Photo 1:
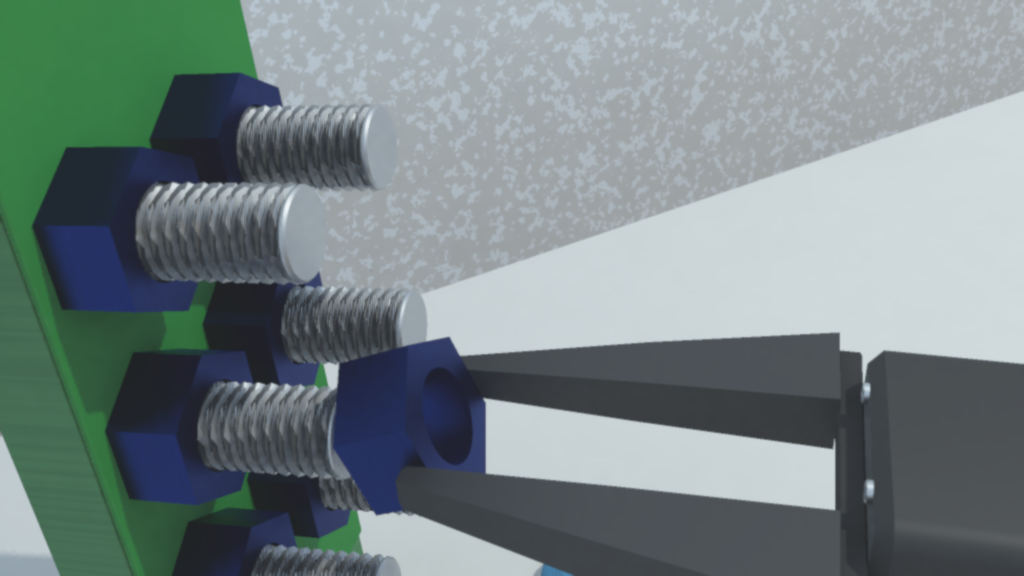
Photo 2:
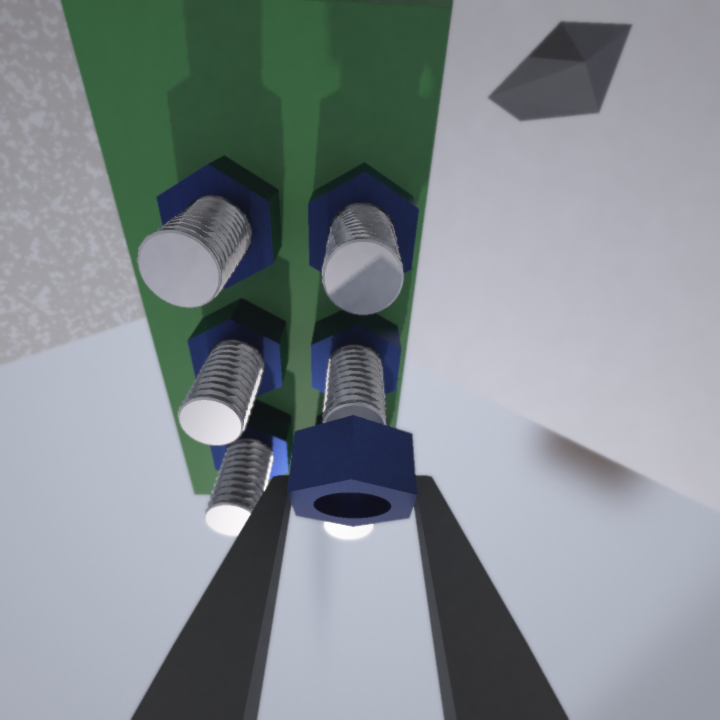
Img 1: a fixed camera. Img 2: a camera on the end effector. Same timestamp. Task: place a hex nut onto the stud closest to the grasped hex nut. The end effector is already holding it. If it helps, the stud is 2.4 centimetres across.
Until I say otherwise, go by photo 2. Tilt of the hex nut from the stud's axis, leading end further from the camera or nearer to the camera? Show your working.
If it were straight, the hex nut would be seen about 46° from end-on
It's seen about 64° from end-on
Its tail end leans 64 - 46 = 18° further from the camera, so its leading end points nearer to the camera
=> Nearer

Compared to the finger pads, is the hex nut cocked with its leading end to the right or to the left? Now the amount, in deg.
Right, 1 degree

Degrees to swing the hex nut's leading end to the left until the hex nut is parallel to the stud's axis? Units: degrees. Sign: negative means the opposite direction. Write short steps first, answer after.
Leading end at [353, 446]
20 mm back along its center line: [352, 505]
If it were straight, that would be at [353, 495]
The difference has a component of 0.9 px to the left
At about 3.21 px/mm, that's 0.9 / 3.21 = 0.3 mm
Its tail end leans asin(0.3 / 20) = 1° that way, so its leading end points to the right
=> 1

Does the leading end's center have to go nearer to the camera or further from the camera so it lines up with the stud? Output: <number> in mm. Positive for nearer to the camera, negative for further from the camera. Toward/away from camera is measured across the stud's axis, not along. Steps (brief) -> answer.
Photo 2: leading end at [353, 446], stud at [354, 428]
Photo 1: leading end at [379, 431], stud at [351, 433]
Let g be the gap along the axis, d the offset away from photo 2's camera, and s the offset to the right in photo 2
s ≈ -0.2 mm
In photo 2 it looks 6.2 mm out along the axis: 0.69 g + 0.72 d = 6.2
In photo 1 it looks 7.0 mm out along the axis: 0.92 g - 0.25 d - 0.3 s = 7.0
Solving: g = 7.8 mm, d = 1.1 mm
=> 1.1
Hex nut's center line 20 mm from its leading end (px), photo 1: [446, 416]
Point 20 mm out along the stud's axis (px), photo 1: [424, 438]
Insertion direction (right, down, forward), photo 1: [-0.96, -0.02, 0.26]
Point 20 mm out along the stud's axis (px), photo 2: [354, 472]
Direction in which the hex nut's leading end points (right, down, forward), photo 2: [0.02, -0.78, 0.62]
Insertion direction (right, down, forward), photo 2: [0.00, -0.55, 0.83]
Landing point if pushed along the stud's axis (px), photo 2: [354, 430]
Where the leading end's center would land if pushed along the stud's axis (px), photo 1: [350, 430]
